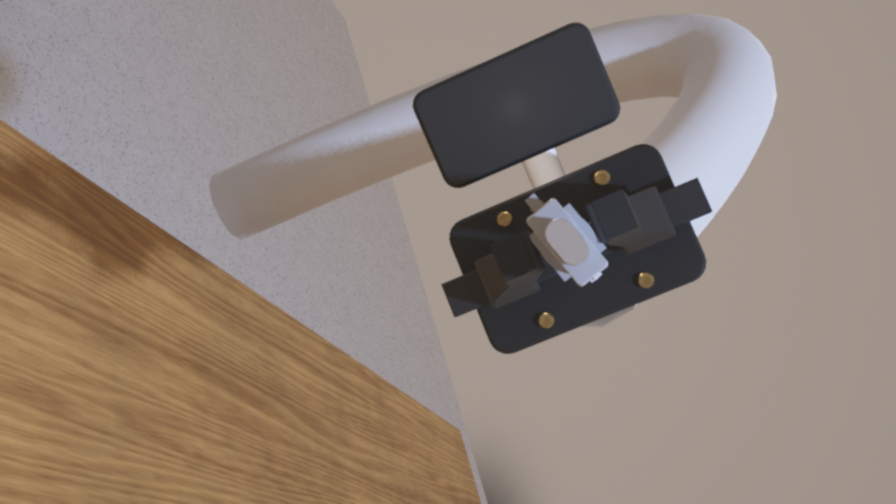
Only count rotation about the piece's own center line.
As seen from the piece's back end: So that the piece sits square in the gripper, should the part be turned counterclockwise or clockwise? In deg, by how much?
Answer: Counterclockwise, 17°
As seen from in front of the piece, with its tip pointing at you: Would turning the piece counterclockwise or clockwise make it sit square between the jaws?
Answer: Clockwise
